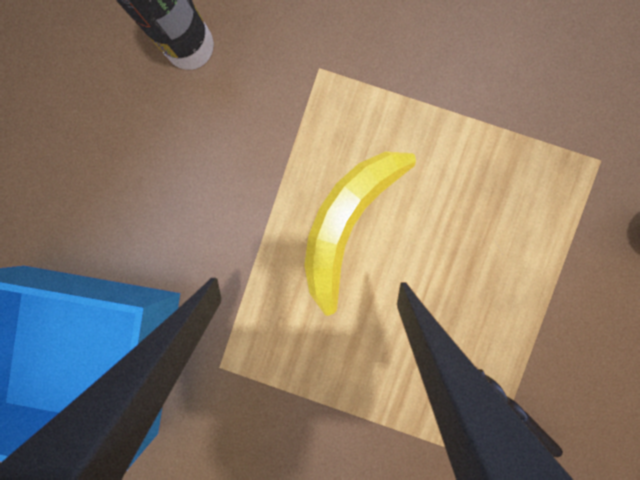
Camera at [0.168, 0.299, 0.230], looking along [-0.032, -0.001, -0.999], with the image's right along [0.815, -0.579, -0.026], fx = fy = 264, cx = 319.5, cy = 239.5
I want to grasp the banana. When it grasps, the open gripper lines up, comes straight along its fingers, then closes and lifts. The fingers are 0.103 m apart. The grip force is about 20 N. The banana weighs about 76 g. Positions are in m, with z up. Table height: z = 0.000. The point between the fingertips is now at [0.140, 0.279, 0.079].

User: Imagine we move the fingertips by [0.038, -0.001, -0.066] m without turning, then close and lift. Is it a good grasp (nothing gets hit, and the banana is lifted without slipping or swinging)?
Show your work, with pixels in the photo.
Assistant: Open fingertips: [289, 247] and [415, 249]
Their height above the table: 0.014 m
Way in: clear.
The fingers overlap it by 0.018 m from their tips.
Width at the pads: 0.031 m
Once gripped, the pads press on it about 10° from head-on.
Weight: about 76 g
Center of mass: [345, 221]
The pads can hold that.
Answer: Yes

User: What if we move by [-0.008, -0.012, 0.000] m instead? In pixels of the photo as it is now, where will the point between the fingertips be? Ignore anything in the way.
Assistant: [309, 316]

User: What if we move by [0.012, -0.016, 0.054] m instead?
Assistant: [349, 339]

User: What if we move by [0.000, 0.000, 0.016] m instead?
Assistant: [306, 297]

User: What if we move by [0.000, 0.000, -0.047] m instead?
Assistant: [312, 277]
